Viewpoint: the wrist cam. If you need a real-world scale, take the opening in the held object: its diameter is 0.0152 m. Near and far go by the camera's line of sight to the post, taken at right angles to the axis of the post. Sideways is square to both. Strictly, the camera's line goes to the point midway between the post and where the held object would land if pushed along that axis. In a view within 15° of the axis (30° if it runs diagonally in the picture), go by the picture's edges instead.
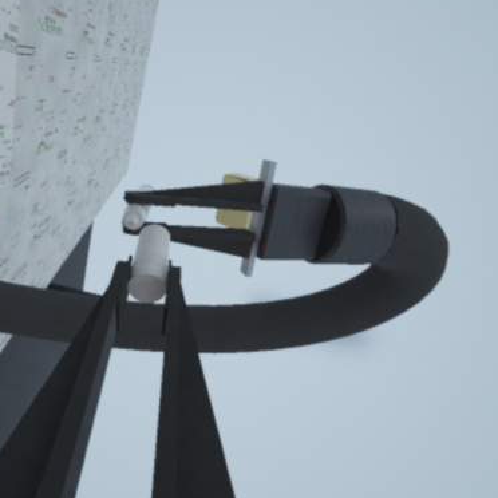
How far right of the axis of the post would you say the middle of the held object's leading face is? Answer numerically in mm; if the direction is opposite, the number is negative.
15.7
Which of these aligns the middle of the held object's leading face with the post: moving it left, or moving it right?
Left
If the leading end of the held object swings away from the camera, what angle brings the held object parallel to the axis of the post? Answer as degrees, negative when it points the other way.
13.8
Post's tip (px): (130, 223)
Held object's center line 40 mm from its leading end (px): (147, 283)
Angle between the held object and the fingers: 0.8 deg
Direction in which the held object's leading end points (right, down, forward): [-0.04, -0.59, 0.80]
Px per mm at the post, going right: 1.7
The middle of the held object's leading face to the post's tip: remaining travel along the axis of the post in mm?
Hard to tell at this size: about 18 to 40 mm. A closer look would settle it.
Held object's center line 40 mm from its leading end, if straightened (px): (148, 264)
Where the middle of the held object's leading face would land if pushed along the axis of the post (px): (157, 227)
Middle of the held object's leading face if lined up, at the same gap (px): (125, 233)
